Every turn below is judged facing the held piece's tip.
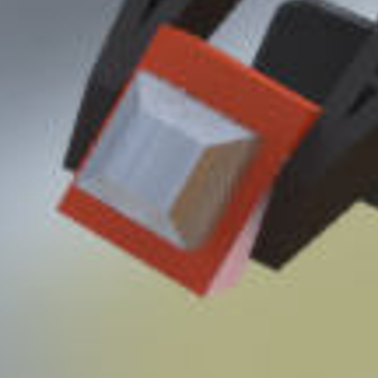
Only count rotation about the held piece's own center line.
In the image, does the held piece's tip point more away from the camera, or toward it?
Toward
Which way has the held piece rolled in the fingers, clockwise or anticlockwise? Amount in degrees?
Clockwise, 5°
